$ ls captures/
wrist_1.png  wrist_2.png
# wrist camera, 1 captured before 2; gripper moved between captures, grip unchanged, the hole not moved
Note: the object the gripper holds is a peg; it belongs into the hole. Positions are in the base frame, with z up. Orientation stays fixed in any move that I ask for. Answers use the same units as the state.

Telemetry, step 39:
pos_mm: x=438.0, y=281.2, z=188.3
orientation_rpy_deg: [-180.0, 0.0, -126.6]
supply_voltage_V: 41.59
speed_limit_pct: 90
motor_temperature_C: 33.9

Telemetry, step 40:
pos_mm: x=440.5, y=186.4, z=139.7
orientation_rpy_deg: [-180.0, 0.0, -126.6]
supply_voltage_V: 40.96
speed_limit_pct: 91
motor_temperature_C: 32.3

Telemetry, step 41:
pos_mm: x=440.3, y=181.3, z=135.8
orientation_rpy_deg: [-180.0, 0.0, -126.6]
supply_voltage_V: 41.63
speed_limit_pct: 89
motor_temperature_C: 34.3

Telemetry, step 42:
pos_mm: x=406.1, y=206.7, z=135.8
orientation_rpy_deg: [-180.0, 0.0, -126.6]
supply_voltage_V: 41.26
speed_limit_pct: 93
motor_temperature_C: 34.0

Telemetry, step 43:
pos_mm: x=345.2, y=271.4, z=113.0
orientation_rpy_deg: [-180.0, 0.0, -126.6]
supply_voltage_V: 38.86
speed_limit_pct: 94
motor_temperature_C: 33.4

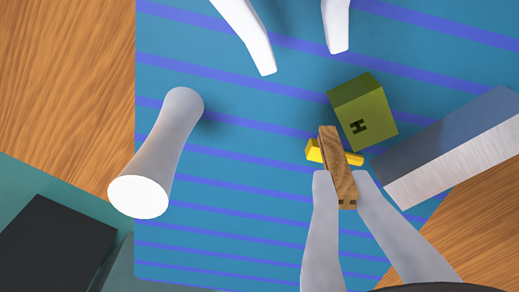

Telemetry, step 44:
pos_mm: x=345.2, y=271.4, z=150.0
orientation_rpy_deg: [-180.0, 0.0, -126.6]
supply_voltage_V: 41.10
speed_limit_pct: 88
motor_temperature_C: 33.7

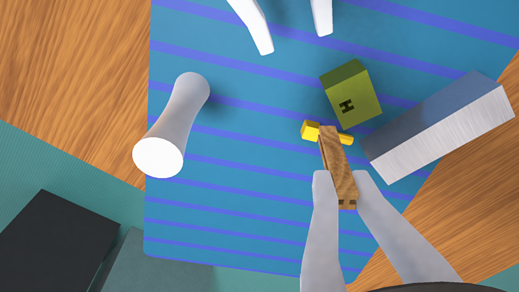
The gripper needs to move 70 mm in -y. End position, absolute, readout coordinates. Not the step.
x=345.2, y=201.4, z=150.0

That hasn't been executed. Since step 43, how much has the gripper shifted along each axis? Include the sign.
x=0.0, y=0.0, z=37.0
